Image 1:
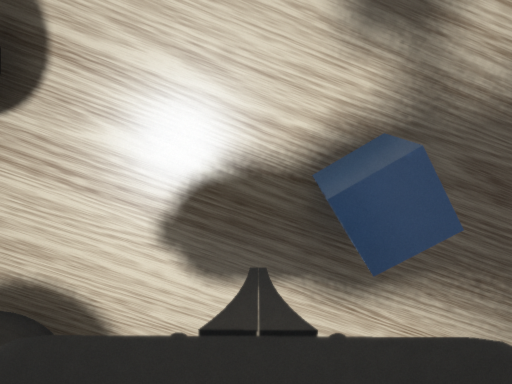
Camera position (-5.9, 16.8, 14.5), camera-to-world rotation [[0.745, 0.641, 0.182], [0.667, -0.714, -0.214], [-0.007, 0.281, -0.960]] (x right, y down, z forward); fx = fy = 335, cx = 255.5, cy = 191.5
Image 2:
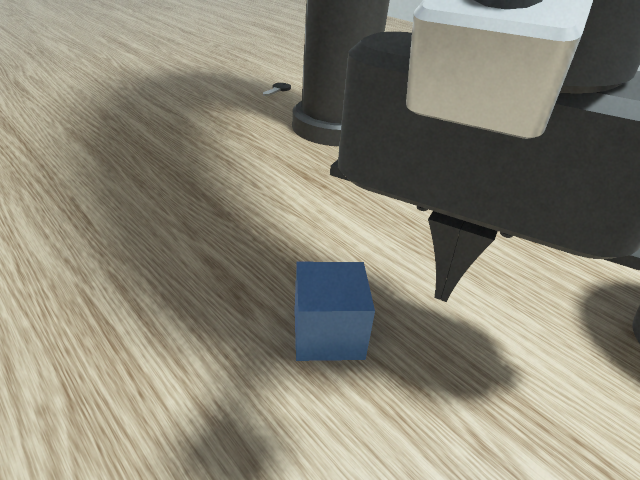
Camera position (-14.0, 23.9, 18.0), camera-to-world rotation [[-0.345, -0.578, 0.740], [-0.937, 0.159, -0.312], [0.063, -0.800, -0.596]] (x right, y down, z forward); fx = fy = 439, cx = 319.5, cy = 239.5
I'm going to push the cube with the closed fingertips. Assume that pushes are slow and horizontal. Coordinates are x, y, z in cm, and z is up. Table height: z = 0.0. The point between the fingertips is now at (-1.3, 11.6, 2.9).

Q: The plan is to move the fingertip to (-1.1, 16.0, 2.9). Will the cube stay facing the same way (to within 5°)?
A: No.

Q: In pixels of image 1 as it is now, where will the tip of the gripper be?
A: (342, 203)

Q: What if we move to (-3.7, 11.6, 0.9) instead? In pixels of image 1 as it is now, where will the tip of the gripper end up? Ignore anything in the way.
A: (217, 222)

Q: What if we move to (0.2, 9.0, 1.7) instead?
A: (245, 321)

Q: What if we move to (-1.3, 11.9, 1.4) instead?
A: (263, 255)

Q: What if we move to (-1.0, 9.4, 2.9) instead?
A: (226, 318)

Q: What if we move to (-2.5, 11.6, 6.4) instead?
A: (226, 319)

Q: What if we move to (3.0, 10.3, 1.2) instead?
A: (307, 331)
